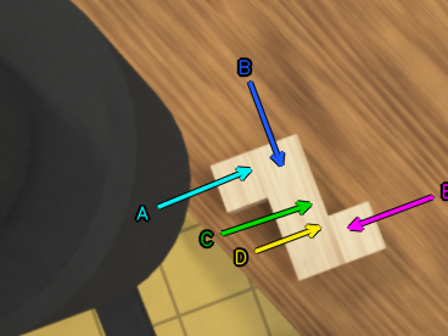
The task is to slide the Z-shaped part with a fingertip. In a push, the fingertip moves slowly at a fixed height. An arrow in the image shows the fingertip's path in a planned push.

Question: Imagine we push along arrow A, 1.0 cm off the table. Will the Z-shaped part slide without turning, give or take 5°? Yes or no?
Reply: No
